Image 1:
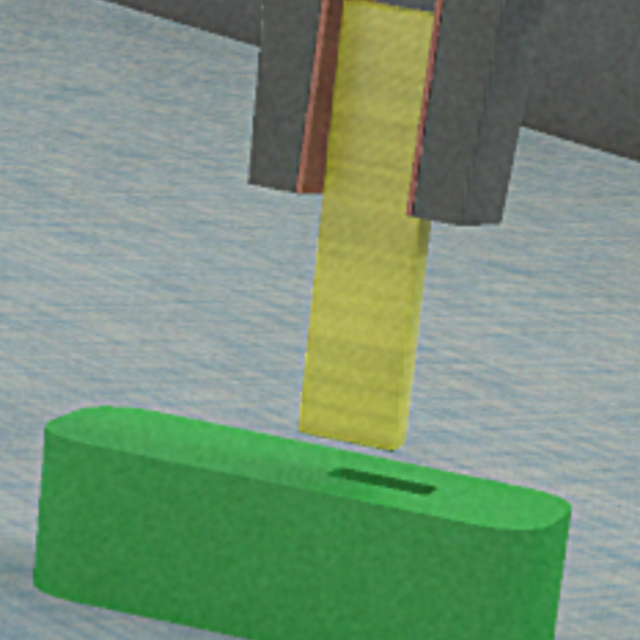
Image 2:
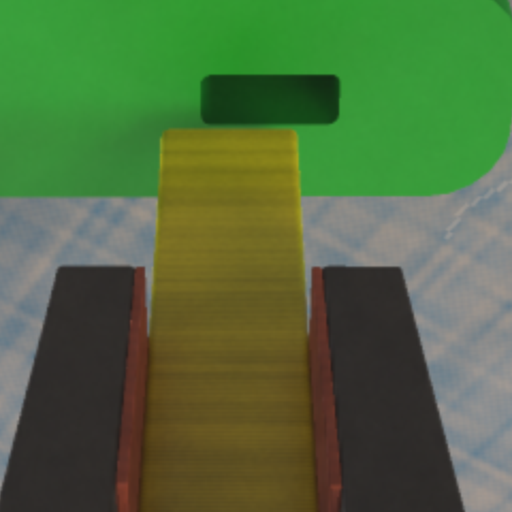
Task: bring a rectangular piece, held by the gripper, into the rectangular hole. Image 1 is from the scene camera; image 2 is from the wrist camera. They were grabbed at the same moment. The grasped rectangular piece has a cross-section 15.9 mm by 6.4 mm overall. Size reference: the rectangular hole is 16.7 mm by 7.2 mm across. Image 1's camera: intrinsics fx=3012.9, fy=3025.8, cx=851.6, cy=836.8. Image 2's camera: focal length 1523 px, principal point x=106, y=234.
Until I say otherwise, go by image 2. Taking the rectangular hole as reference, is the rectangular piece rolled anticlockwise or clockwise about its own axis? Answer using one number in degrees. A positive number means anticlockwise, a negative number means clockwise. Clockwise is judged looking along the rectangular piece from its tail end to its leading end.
0
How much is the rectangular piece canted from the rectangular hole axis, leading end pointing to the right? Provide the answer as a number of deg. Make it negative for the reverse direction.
0
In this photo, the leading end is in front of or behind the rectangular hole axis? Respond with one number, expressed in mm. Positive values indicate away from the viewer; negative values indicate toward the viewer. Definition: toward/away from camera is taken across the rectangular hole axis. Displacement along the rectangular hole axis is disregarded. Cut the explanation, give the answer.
2.9
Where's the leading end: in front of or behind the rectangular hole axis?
behind
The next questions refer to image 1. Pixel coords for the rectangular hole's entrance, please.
x=382, y=481
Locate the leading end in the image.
x=351, y=439
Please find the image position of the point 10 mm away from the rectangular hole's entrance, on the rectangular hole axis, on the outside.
x=390, y=418
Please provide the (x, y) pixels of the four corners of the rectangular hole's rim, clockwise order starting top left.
x=324, y=474, x=339, y=466, x=440, y=487, x=426, y=496
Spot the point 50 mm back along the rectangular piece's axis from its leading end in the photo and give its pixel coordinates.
x=388, y=112
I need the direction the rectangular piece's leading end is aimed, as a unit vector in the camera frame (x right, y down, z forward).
[-0.16, 0.93, 0.32]
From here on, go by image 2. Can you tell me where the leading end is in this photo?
x=229, y=149
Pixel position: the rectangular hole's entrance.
x=269, y=99
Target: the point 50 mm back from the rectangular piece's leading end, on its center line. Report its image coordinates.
x=228, y=454
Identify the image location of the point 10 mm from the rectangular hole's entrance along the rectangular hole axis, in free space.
x=271, y=146
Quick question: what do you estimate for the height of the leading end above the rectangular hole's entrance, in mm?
6.2 mm
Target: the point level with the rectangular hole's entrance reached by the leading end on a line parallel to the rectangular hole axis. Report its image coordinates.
x=229, y=120
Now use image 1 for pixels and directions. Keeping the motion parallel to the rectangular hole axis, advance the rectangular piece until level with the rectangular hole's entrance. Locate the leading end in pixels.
x=346, y=478
